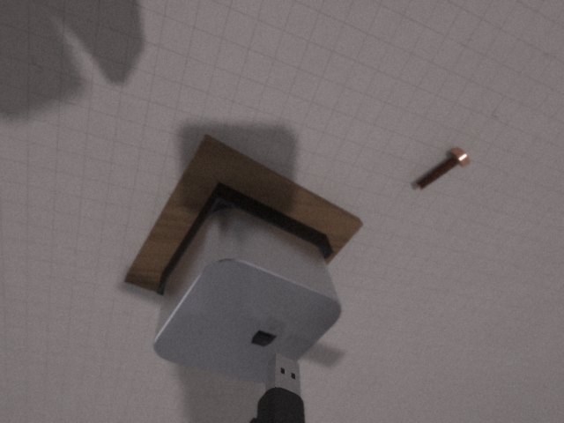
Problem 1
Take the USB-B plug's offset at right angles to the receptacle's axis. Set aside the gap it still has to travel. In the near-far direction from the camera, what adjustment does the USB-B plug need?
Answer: Move it farther from the camera.
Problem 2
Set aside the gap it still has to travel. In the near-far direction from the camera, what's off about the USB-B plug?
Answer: It's too near the camera.
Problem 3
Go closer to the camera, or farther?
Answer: Farther.
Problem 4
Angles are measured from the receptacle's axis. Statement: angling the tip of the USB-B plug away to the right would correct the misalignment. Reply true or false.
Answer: false
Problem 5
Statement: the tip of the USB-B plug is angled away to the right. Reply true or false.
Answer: true
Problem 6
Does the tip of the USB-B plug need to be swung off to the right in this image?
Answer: No.
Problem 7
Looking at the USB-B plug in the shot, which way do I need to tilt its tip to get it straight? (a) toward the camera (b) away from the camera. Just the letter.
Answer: a
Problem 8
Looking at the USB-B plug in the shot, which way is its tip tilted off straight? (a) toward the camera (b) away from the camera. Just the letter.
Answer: b
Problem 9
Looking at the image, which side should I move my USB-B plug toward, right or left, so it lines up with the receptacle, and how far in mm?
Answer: Left, 4.9 mm
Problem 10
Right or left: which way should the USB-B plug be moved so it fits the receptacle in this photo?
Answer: left
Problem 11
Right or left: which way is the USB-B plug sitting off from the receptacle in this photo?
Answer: right
